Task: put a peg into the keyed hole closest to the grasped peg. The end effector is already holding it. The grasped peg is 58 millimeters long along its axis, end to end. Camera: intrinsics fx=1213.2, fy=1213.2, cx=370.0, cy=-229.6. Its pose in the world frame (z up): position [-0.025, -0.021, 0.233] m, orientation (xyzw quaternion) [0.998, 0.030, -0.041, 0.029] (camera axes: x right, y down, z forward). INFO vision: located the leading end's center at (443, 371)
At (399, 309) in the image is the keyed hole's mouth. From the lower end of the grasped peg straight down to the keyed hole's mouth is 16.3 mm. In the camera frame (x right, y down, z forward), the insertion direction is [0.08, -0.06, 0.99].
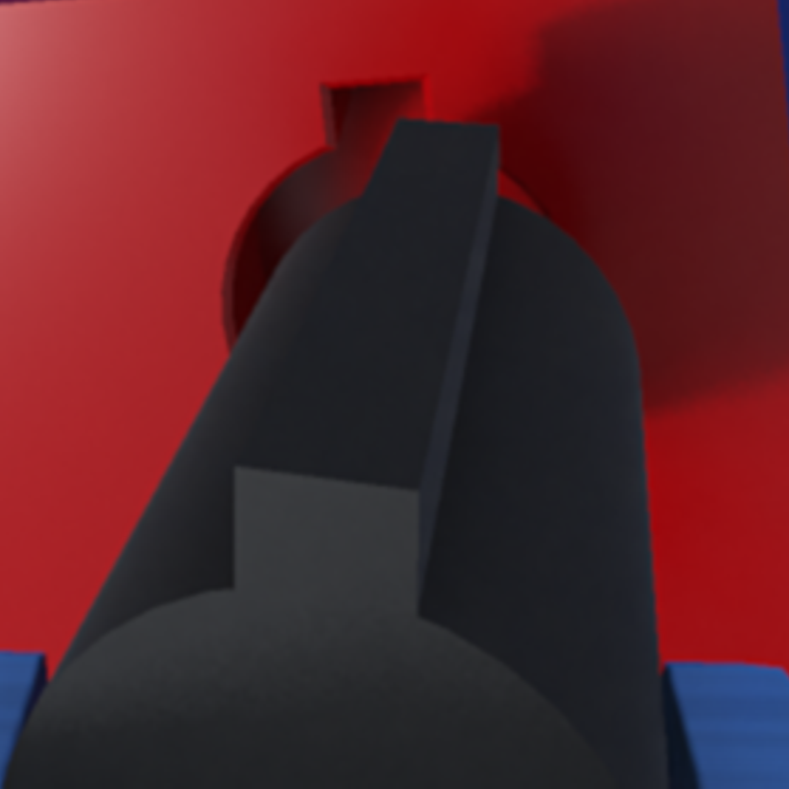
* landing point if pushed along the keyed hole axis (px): (446, 294)
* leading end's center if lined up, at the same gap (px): (390, 388)
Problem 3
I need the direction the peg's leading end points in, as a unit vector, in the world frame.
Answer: [0.10, 0.01, -1.00]
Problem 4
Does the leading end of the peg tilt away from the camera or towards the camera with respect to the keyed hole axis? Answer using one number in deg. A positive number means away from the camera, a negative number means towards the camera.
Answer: -1
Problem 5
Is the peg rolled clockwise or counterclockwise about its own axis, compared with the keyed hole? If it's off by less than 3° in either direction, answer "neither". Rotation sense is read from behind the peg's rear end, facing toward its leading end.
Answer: clockwise
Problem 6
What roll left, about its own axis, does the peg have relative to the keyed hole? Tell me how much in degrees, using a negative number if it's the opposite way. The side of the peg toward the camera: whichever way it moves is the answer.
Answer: -7
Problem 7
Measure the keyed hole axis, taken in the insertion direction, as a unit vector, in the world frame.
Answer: [0.00, 0.00, -1.00]
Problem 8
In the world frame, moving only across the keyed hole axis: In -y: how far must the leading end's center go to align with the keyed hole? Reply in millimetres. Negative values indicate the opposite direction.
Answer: +2.4
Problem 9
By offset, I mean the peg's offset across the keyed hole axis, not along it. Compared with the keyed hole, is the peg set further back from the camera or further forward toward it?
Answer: Further forward
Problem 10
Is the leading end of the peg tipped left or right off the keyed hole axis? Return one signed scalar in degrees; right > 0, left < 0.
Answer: +6
